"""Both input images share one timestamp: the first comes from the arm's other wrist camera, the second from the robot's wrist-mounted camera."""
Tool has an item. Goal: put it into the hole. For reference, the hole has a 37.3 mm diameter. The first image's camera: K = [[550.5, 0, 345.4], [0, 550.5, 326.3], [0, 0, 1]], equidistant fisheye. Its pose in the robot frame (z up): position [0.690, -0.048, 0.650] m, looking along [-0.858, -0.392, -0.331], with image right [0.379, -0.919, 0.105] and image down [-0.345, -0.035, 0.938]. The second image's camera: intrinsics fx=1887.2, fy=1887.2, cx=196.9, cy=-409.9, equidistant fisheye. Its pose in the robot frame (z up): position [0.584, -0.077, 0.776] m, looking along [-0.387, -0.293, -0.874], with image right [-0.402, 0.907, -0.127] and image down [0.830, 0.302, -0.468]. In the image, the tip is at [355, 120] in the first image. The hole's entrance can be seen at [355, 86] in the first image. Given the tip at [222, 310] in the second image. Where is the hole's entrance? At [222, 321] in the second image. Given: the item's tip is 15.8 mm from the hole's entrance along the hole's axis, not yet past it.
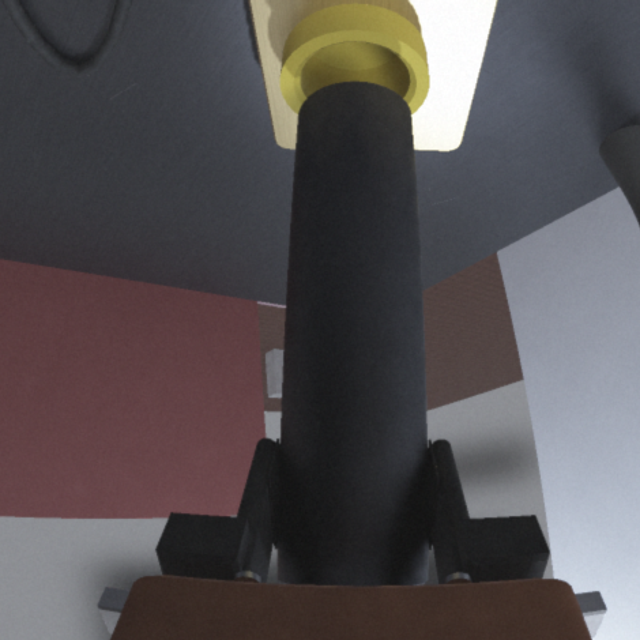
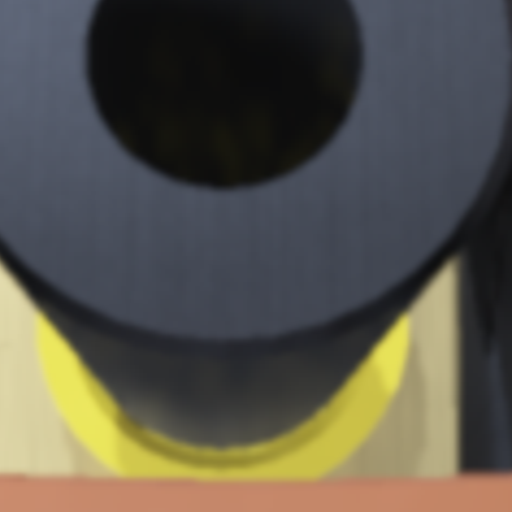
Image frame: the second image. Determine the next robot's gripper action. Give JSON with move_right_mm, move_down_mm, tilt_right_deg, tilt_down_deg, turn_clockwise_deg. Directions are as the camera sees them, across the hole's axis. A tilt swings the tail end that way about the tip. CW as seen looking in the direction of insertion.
{"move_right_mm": 0.0, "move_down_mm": -0.2, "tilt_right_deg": 0, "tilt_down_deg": 0, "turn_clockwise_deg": 0}

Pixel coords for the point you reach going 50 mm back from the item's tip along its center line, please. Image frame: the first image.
[354, 259]

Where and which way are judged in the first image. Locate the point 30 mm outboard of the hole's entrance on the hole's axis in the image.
[355, 155]

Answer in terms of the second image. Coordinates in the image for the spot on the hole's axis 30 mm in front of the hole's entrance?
[222, 296]

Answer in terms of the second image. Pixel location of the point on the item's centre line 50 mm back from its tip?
[223, 256]

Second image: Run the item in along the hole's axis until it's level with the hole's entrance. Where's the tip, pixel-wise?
[222, 323]

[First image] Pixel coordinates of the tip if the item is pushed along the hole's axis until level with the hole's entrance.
[355, 85]
